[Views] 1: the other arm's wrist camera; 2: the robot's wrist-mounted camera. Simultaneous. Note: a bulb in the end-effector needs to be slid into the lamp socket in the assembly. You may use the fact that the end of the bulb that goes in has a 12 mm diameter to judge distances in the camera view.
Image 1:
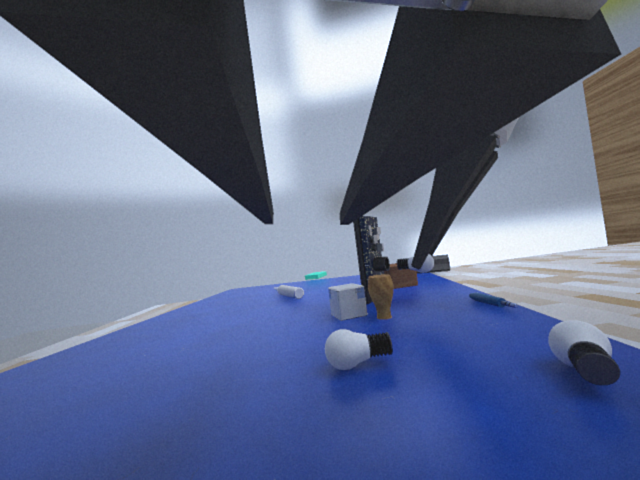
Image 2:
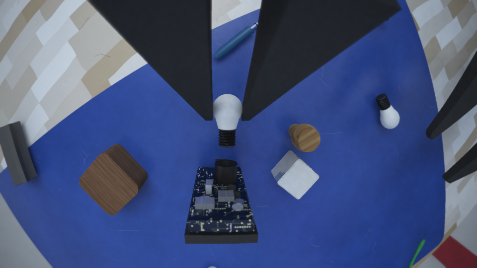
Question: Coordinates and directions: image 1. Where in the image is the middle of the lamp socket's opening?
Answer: (387, 263)
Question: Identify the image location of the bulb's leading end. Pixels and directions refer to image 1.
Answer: (398, 264)
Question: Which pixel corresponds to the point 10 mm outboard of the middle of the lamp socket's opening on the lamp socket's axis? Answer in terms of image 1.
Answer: (396, 262)
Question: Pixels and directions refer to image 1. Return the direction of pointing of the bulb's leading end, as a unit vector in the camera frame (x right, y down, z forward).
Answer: [-0.82, 0.12, 0.56]
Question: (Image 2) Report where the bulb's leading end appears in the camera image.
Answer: (226, 145)
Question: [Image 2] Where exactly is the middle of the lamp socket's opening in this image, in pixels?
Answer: (226, 163)
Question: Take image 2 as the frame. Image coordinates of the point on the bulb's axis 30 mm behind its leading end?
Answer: (227, 101)
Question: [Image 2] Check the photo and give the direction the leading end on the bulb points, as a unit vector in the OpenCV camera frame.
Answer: [-0.02, 0.98, 0.22]
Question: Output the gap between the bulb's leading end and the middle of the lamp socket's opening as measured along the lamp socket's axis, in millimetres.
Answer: 12 mm
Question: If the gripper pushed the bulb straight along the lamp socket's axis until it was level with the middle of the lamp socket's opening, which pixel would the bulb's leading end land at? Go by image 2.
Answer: (226, 162)
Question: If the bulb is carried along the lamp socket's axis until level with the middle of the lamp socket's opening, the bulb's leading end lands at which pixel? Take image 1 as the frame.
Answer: (387, 265)
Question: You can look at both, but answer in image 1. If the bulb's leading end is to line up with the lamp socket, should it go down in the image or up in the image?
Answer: up
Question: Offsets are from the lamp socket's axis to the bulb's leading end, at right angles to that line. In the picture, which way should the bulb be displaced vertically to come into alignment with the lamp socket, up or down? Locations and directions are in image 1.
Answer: Up
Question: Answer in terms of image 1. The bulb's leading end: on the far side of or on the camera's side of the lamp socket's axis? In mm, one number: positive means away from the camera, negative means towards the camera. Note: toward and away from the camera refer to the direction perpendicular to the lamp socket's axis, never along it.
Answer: 0
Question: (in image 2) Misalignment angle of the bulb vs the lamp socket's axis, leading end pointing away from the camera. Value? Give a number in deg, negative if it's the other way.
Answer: 0
